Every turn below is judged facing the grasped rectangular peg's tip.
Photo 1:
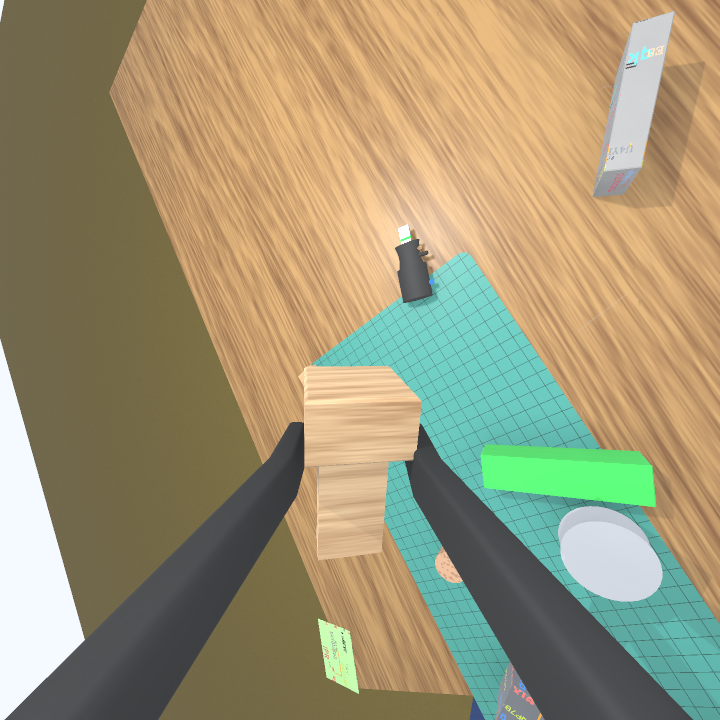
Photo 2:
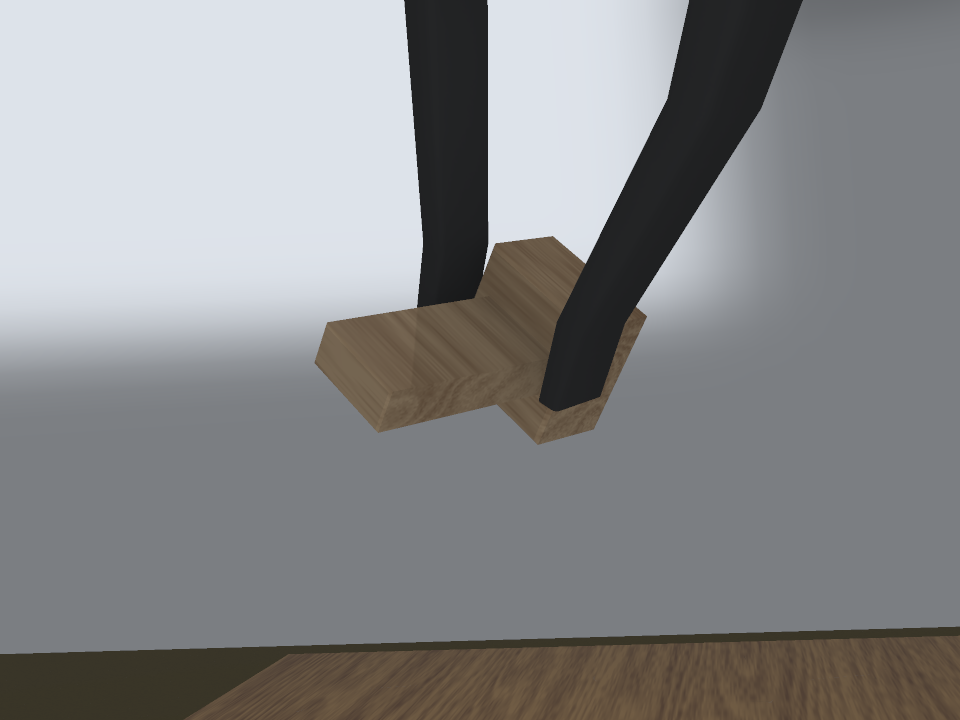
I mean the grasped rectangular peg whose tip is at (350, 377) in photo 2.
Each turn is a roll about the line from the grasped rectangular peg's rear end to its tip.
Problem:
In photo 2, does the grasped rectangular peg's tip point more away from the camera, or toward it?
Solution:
Toward

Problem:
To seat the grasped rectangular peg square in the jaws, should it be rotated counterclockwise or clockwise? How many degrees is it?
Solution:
Counterclockwise, 10 degrees
